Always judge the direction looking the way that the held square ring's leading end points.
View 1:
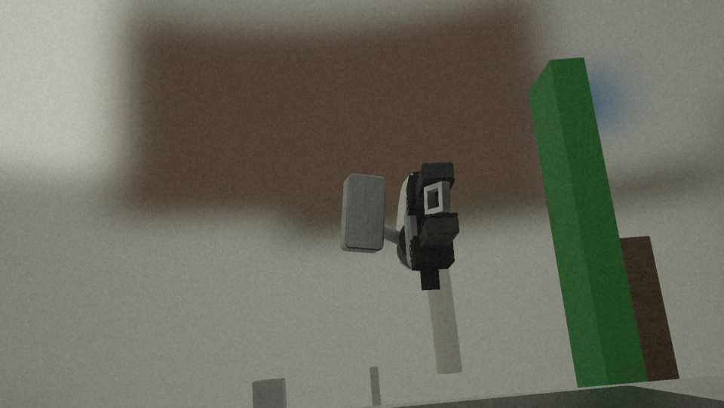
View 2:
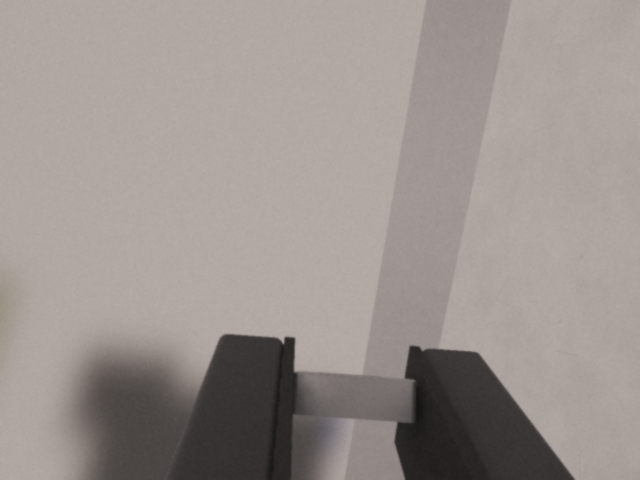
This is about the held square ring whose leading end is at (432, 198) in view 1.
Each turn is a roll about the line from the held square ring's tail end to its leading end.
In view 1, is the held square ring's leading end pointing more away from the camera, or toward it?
toward
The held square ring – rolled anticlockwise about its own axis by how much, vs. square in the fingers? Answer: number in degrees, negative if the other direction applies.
5
